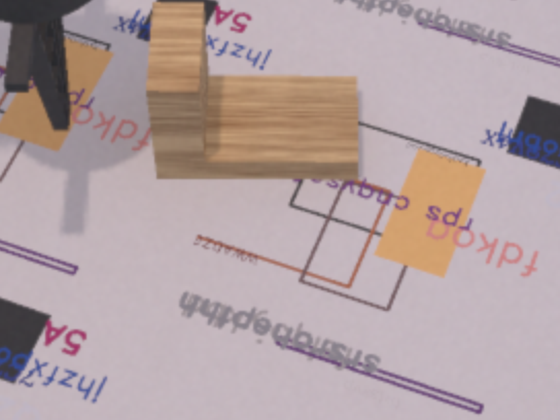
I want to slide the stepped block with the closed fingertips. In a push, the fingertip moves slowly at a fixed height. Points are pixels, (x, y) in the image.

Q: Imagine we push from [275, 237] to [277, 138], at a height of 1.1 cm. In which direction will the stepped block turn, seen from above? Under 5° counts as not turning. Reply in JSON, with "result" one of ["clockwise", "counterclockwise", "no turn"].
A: {"result": "counterclockwise"}
